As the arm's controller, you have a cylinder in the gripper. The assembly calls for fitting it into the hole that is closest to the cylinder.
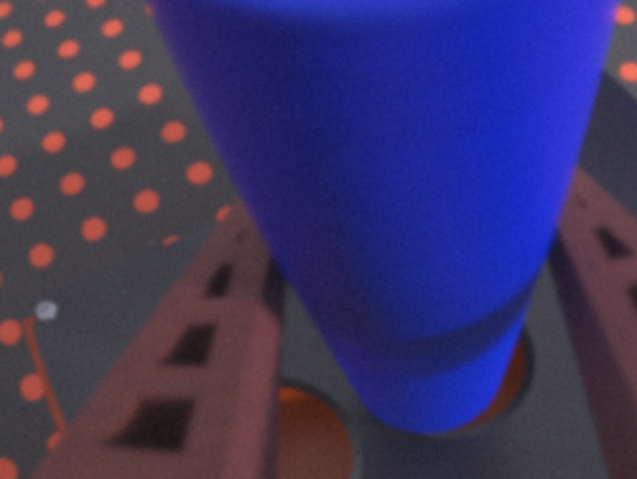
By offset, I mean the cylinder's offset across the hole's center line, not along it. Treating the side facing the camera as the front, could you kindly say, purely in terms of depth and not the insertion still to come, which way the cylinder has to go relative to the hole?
Toward the back
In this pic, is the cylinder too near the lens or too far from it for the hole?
Too near
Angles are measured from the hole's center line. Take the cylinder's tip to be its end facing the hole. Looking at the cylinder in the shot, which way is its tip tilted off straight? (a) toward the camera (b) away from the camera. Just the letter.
b
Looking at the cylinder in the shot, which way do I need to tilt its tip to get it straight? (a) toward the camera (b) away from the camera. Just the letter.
a
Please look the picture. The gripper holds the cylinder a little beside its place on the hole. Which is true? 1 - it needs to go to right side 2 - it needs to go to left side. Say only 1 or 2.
1
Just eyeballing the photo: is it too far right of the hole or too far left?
It's too far left.
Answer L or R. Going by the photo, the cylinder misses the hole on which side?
L
